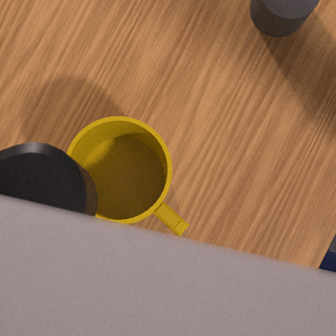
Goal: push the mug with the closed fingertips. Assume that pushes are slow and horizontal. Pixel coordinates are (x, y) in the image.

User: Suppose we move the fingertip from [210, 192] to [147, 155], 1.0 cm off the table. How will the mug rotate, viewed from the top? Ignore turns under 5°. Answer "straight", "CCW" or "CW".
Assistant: CCW
